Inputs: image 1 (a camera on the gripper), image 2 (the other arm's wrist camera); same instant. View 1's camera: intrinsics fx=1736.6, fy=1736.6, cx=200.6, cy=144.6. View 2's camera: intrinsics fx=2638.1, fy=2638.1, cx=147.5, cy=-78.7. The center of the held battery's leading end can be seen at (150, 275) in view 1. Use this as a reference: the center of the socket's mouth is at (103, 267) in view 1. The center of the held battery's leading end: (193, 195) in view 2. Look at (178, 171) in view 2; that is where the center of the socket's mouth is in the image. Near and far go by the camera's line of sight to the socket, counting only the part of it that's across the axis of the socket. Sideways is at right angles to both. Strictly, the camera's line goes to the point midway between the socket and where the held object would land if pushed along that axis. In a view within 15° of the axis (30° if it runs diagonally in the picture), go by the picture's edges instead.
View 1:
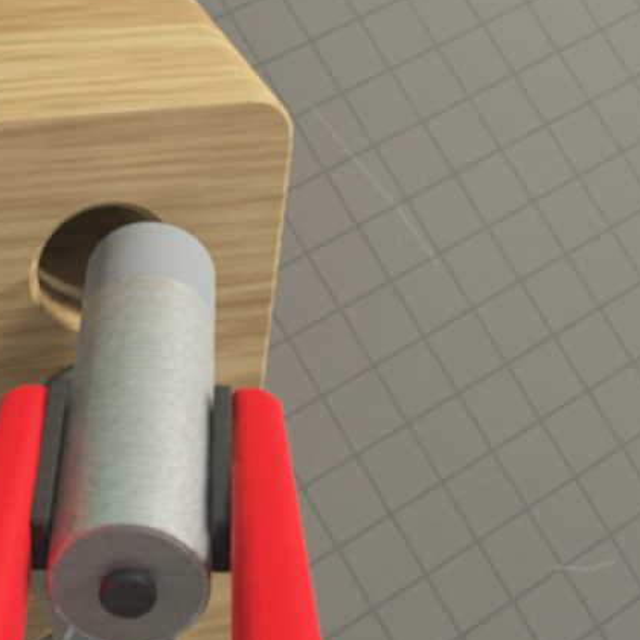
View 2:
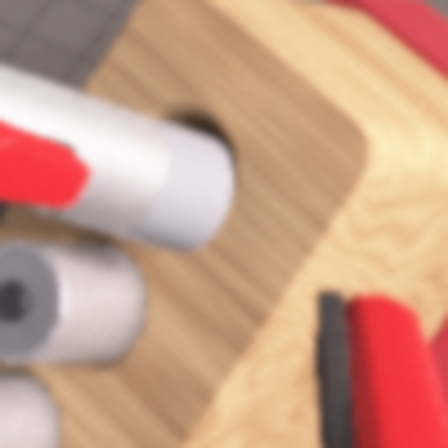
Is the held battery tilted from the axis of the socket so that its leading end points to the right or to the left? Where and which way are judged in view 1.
Right
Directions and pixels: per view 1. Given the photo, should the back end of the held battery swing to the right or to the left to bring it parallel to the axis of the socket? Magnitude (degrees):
18° right
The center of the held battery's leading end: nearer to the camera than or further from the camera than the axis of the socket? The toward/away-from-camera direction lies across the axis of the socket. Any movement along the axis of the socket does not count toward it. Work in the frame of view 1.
Further
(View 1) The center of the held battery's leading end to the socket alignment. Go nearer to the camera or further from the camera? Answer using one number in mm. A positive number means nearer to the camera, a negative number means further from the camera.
2.5
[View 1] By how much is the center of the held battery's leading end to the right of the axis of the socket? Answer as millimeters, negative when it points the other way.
4.2
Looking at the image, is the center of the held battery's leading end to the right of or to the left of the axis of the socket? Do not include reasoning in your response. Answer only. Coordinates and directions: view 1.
Right
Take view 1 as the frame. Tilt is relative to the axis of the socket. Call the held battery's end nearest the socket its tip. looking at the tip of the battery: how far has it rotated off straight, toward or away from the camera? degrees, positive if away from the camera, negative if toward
+9°
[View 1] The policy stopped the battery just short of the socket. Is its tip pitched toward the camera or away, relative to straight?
Its tip is pitched away from the camera.
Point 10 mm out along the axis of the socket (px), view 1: (129, 316)
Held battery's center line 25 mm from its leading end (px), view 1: (141, 411)
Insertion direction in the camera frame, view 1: [-0.33, -0.46, 0.83]
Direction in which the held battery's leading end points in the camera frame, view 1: [0.01, -0.47, 0.88]
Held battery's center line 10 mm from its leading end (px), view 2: (131, 175)
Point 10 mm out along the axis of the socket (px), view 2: (132, 166)
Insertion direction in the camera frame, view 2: [0.54, 0.13, 0.83]
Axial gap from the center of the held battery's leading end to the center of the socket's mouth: 2.3 mm
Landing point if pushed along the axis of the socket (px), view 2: (204, 196)
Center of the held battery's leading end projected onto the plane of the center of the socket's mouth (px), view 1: (144, 264)
